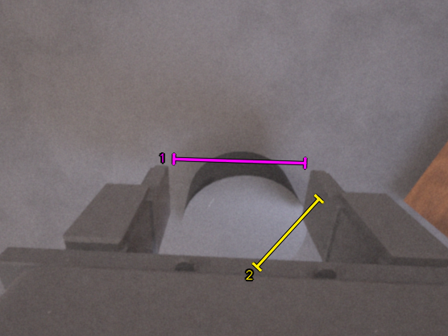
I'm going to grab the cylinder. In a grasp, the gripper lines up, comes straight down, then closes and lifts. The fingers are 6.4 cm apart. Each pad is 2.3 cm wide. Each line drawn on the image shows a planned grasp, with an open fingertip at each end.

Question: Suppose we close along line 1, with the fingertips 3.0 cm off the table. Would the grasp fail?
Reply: Yes
